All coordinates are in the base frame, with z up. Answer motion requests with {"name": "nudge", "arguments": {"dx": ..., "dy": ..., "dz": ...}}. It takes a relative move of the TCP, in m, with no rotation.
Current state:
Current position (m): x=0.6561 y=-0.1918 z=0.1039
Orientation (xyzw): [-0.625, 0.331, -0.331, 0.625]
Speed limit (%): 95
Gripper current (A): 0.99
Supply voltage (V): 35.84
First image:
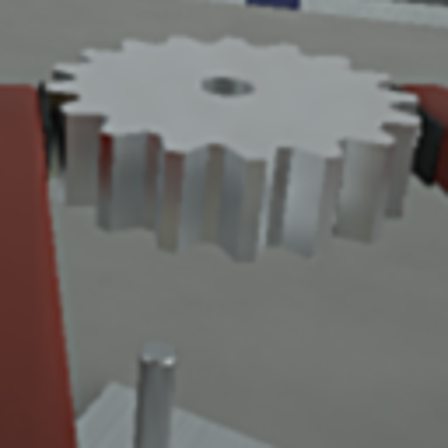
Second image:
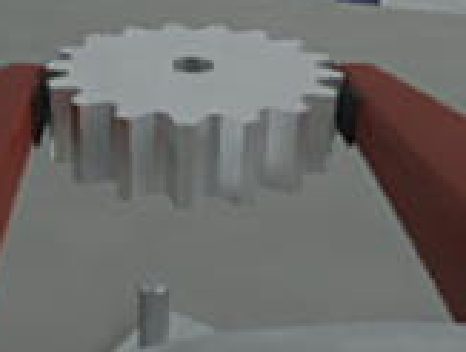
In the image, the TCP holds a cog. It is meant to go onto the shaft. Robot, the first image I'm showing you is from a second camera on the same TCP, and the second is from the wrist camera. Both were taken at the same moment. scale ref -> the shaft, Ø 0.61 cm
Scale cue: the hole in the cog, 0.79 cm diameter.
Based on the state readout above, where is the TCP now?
x=0.6561 y=-0.1918 z=0.1039

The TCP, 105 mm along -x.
{"name": "nudge", "arguments": {"dx": -0.1050, "dy": 0.0000, "dz": 0.0000}}
